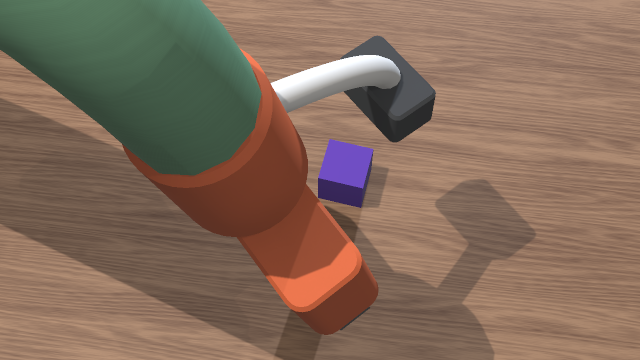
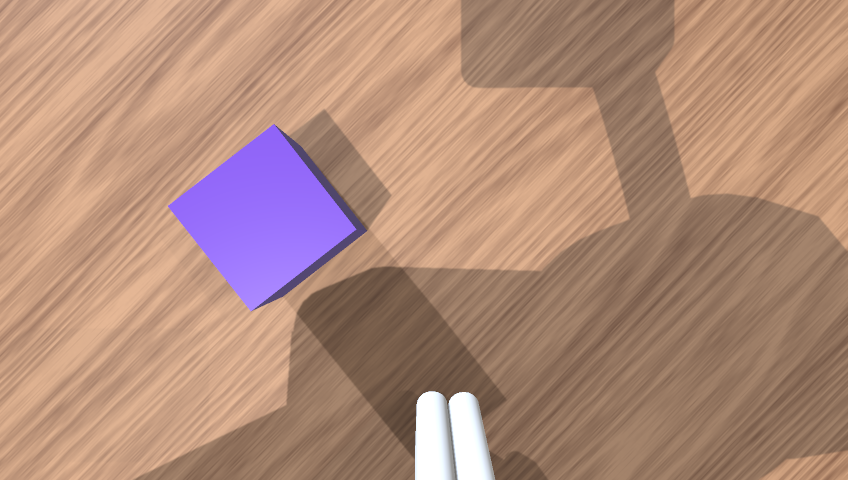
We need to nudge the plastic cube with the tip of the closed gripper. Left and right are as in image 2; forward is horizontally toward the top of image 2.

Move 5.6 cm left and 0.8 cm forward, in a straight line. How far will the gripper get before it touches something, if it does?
All the way

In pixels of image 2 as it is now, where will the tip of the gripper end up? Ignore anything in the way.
[222, 395]
